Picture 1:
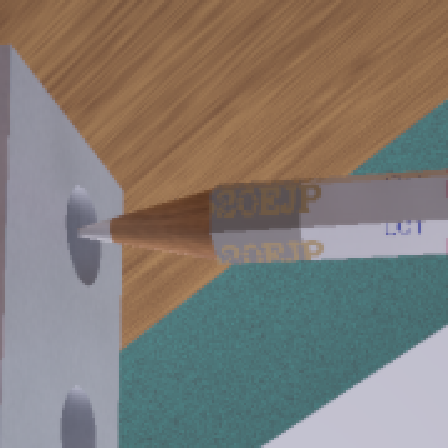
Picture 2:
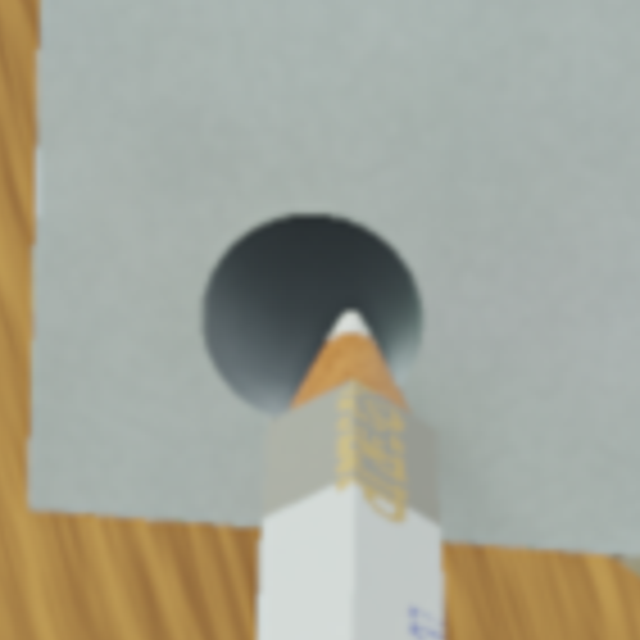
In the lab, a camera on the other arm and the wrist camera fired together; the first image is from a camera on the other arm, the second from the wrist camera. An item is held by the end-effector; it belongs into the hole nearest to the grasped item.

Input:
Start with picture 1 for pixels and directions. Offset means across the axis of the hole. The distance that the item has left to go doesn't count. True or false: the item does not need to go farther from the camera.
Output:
False
